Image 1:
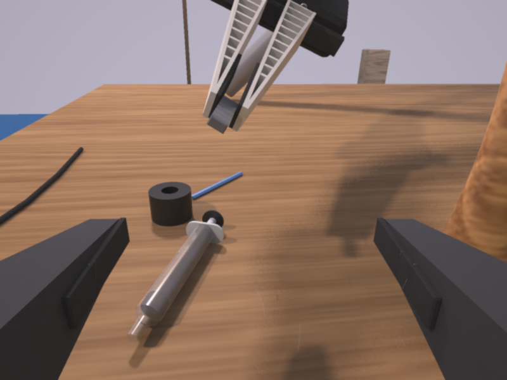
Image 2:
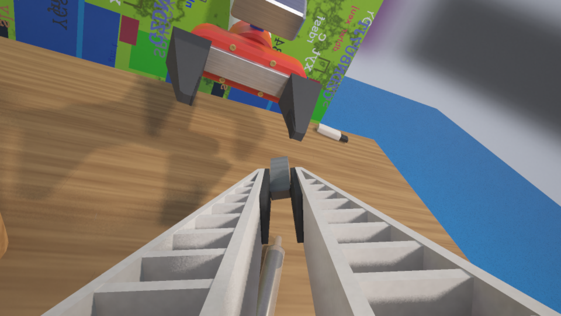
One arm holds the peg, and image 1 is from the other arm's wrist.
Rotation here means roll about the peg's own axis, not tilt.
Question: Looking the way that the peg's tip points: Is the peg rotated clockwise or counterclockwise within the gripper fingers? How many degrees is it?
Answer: counterclockwise, 7.1°

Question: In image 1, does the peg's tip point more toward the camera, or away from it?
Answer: toward
